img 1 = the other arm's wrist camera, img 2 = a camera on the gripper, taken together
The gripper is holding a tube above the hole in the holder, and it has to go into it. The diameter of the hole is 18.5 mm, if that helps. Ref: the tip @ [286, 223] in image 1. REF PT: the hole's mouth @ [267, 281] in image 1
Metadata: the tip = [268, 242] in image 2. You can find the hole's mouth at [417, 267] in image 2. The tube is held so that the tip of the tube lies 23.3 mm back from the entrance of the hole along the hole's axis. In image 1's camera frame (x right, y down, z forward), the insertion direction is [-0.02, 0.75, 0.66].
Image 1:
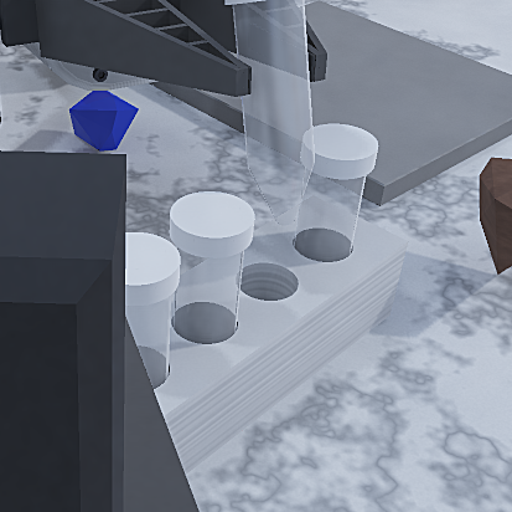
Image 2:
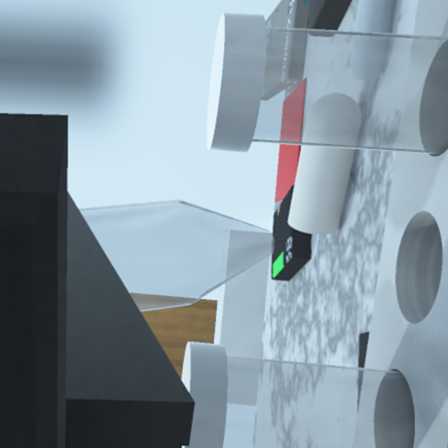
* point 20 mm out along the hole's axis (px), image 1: [274, 223]
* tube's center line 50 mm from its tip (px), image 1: [270, 30]
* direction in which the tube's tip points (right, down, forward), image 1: [0.13, 0.92, 0.37]
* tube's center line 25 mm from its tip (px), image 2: [130, 258]
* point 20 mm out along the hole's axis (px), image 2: [292, 257]
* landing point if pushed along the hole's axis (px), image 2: [407, 253]
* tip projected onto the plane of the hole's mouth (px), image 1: [276, 290]
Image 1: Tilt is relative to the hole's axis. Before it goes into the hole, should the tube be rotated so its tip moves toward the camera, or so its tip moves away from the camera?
It should be rotated so its tip moves away from the camera.
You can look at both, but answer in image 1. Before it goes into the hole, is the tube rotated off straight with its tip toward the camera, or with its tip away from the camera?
It's rotated with its tip toward the camera.
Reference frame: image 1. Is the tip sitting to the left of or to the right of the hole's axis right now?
right
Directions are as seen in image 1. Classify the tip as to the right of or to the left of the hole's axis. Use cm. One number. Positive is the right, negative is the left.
0.3
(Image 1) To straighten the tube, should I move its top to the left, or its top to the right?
Top to the right
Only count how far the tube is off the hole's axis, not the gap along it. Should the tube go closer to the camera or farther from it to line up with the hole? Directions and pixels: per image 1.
Farther
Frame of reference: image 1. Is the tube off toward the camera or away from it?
toward
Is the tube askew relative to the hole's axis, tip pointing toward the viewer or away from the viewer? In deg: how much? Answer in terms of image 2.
away, 19 degrees
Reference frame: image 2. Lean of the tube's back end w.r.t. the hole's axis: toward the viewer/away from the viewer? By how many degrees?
toward, 19 degrees
